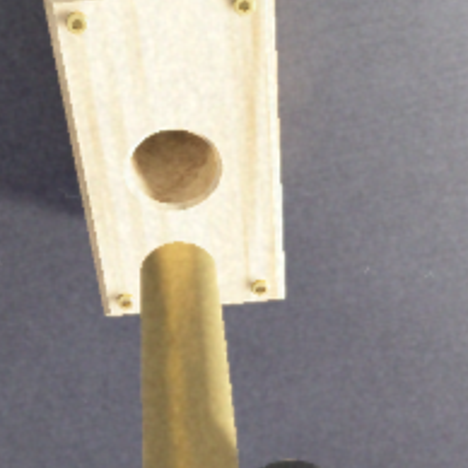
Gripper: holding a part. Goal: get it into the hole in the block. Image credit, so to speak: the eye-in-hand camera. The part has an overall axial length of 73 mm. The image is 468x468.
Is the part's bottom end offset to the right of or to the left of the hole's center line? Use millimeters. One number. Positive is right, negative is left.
-0.3
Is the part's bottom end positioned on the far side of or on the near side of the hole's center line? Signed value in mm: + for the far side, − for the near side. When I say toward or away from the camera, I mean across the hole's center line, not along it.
2.2
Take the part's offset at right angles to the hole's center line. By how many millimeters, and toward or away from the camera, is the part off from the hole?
2.2 mm away from the camera.
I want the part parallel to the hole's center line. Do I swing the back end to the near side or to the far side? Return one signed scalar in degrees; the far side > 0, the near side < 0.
0
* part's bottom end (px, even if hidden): (178, 269)
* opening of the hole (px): (173, 170)
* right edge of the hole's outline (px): (217, 167)
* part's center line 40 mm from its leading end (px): (188, 436)
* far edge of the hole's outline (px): (175, 206)
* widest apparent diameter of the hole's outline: 88 px
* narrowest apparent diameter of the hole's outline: 74 px
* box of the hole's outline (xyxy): [129, 131, 217, 206]
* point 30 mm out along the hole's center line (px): (179, 261)
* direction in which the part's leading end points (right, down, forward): [-0.03, -0.64, 0.77]
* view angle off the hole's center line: 32 degrees
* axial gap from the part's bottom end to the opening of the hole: 29.3 mm
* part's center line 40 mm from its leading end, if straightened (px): (188, 436)
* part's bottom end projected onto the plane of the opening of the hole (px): (172, 179)
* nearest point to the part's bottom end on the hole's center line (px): (179, 259)
